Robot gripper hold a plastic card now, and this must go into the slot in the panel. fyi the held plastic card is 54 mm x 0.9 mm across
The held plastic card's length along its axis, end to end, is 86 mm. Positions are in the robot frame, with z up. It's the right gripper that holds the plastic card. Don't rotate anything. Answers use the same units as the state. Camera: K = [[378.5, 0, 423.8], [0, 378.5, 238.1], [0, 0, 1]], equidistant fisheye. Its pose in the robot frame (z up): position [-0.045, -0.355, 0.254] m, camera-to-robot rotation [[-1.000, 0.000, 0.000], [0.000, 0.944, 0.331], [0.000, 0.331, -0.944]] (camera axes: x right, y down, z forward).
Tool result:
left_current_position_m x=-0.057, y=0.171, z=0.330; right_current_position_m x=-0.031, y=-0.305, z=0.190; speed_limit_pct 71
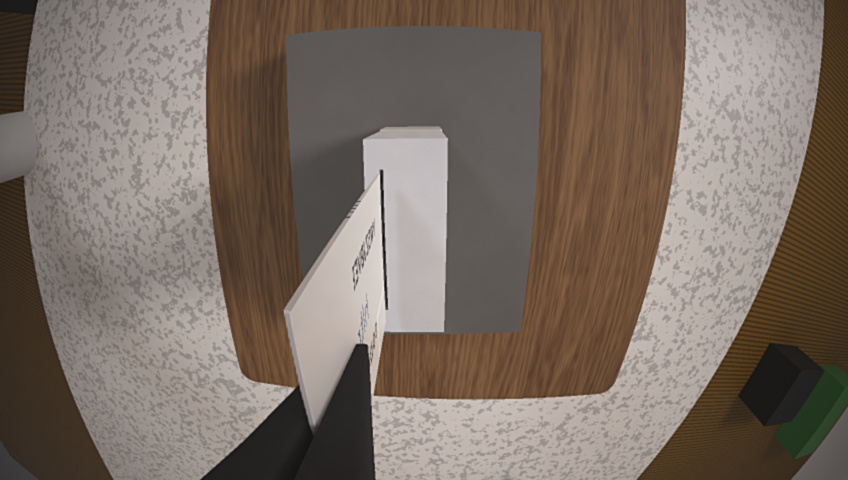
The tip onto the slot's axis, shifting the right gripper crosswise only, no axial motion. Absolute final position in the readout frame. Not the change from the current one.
x=-0.031, y=-0.305, z=0.190

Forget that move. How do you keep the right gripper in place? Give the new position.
x=-0.031, y=-0.305, z=0.190

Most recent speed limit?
71%
